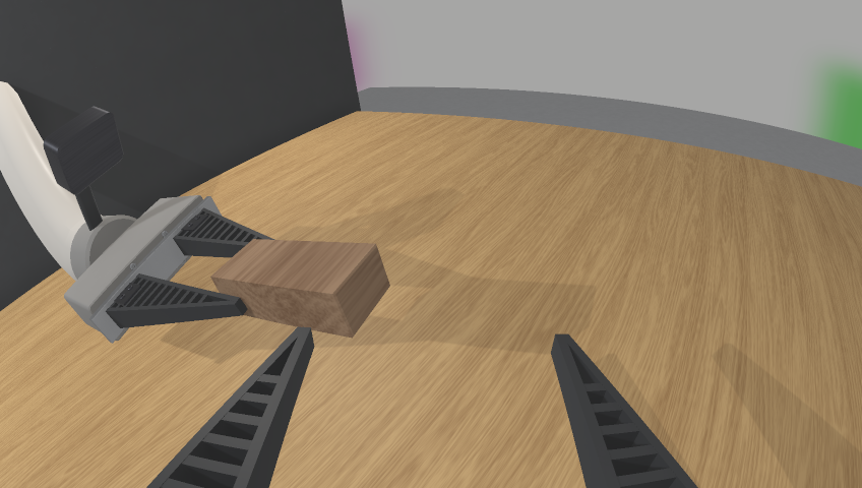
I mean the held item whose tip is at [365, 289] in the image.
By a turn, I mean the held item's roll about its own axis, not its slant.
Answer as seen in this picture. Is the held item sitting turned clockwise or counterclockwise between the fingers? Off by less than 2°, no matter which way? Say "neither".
Clockwise
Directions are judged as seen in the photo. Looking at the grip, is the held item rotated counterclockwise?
No
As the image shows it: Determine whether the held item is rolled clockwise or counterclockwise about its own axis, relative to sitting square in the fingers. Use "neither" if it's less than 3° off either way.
Clockwise
